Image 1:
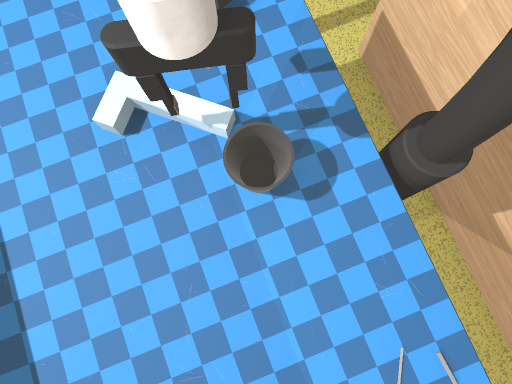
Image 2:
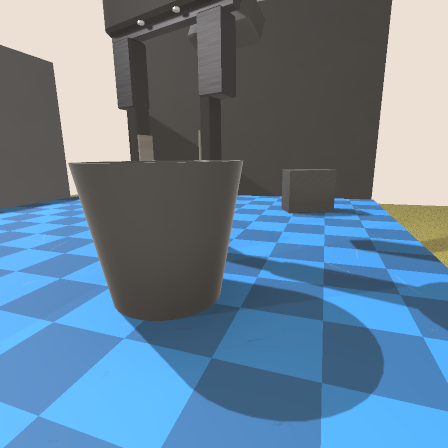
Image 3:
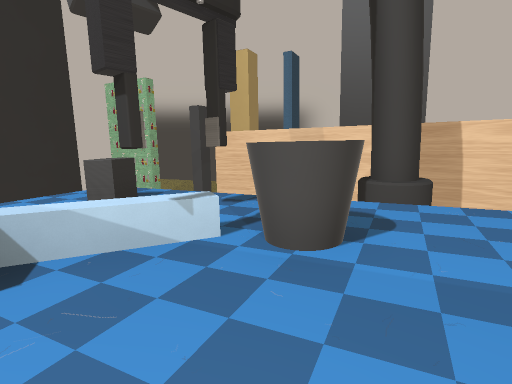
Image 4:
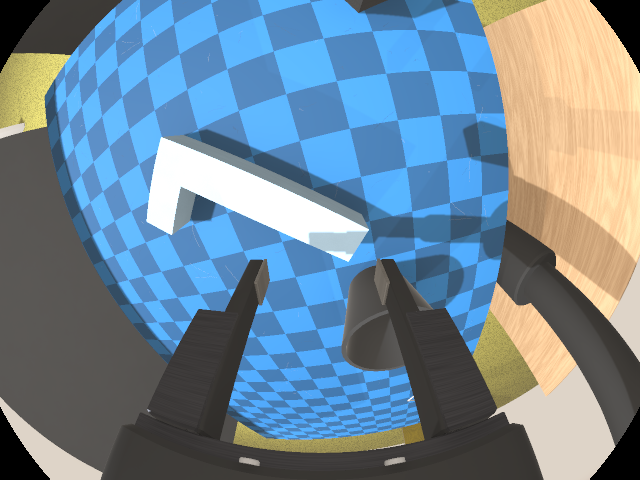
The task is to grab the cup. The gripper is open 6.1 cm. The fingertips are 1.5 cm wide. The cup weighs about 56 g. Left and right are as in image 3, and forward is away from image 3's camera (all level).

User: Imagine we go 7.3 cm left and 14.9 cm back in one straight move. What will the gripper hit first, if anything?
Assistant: Nothing
